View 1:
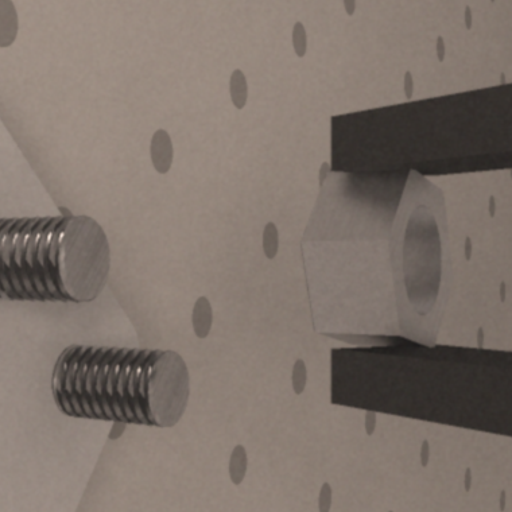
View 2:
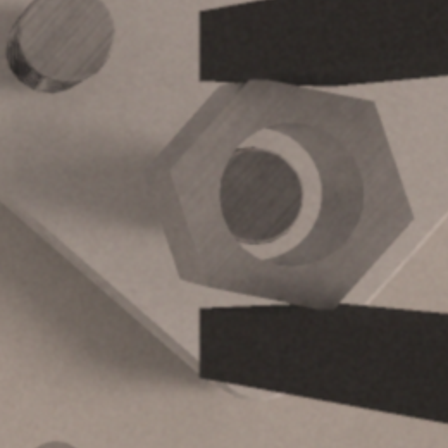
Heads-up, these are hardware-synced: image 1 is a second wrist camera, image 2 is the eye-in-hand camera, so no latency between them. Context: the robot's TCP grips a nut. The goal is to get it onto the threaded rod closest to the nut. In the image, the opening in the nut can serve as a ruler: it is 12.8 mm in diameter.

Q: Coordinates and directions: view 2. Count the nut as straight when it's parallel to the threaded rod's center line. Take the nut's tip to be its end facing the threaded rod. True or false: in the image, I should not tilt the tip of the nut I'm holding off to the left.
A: True
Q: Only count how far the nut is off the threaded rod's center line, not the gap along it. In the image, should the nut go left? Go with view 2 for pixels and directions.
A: No
